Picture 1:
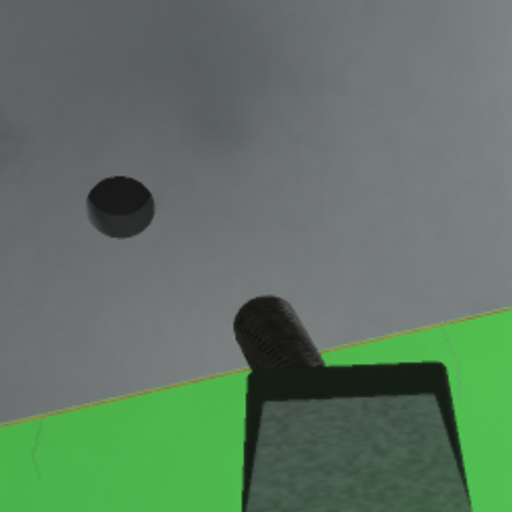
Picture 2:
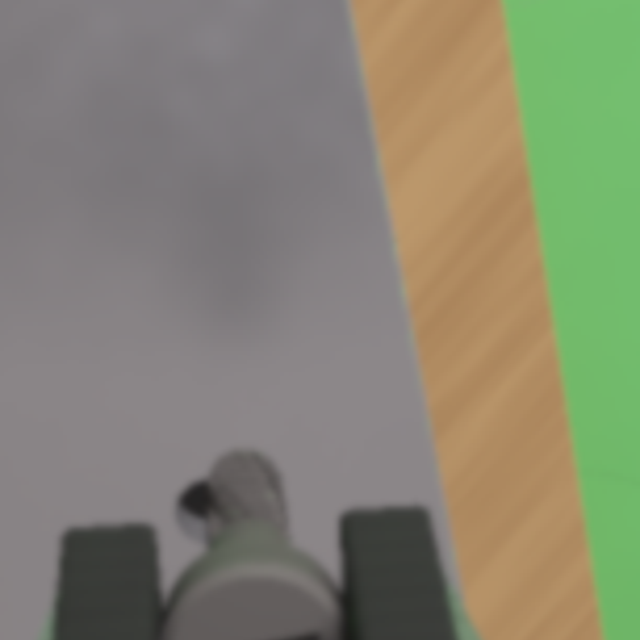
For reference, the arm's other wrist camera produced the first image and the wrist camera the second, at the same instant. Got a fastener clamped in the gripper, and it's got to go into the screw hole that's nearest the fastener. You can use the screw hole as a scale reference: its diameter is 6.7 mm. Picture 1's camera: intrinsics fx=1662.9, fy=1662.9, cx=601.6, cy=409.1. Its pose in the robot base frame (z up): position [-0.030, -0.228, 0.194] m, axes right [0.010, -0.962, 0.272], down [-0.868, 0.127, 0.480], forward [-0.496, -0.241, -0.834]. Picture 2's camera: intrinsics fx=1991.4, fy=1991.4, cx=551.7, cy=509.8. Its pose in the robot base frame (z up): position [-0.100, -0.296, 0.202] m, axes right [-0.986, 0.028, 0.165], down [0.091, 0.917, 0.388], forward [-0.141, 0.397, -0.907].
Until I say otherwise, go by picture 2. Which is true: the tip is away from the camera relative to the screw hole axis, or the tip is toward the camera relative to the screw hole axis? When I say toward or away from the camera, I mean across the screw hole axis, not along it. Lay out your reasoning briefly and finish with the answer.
Picture 2: tip at [244, 484], screw hole at [211, 512]
Picture 1: tip at [264, 323], screw hole at [120, 207]
Let g be the gap along the axis, d the offset away from picture 2's camera, and s the offset to the right in picture 2
s ≈ 2.9 mm
In picture 2 it looks -2.2 mm out along the axis: 0.39 g + 0.92 d - 0.02 s = -2.2
In picture 1 it looks 11.9 mm across the axis (right is positive): -1.0 d + 0.01 s = 11.9
Solving: g = 22.5 mm, d = -11.9 mm
Final answer: Toward
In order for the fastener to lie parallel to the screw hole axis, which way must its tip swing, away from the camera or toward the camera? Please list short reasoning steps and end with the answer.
If it were straight, the fastener would be seen about 22° from end-on
It's seen about 15° from end-on
Its back end leans 22 - 15 = 7° toward the camera, so its tip points away from the camera
Final answer: Toward
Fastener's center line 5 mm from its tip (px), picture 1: [277, 346]
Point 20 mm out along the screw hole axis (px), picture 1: [127, 291]
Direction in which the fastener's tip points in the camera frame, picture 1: [-0.39, -0.46, 0.79]
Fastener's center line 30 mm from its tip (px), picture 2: [253, 602]
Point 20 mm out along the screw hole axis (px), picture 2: [214, 606]
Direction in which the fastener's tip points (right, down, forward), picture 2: [-0.16, -0.27, 0.95]
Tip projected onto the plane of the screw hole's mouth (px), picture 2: [238, 388]
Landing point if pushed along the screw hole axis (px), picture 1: [241, 227]
